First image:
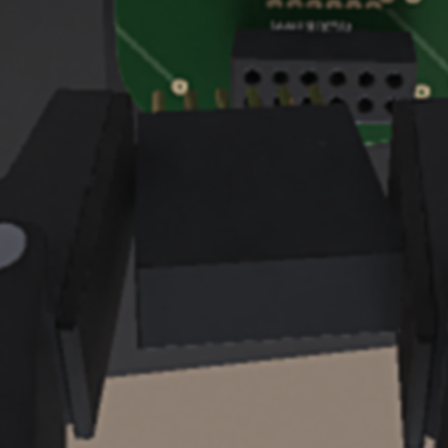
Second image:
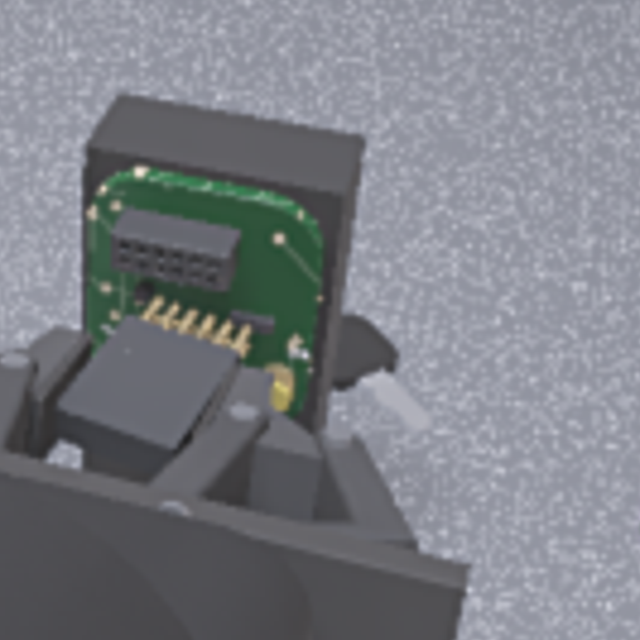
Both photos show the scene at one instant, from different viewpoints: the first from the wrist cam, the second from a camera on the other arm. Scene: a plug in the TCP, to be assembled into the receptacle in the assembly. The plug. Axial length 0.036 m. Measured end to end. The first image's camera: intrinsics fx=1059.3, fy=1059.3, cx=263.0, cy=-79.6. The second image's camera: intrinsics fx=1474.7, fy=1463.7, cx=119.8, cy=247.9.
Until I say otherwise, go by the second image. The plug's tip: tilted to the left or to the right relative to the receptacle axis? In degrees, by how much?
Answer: 8.2 degrees right
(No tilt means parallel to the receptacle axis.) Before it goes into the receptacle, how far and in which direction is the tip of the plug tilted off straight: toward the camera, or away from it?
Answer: 3.3° toward the camera
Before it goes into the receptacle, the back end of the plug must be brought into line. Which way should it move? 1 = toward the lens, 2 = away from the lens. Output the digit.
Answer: 1
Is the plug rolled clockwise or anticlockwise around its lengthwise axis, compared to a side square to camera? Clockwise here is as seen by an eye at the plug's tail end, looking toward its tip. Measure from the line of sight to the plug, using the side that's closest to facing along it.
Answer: anticlockwise
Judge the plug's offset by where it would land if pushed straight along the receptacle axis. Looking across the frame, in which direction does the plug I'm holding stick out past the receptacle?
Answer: To the right.
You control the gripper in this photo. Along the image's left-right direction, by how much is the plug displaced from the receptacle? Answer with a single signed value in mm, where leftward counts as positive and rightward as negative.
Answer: -10.4 mm
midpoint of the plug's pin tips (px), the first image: (236, 107)
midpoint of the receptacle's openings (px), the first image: (323, 91)
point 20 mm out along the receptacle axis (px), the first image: (324, 174)
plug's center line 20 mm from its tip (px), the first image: (254, 200)
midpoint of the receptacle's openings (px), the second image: (168, 263)
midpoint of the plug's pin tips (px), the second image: (201, 323)
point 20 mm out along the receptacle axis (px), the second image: (136, 326)
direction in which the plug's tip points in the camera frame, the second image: [0.45, -0.53, 0.72]
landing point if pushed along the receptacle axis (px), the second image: (217, 287)
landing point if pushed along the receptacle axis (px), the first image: (243, 65)
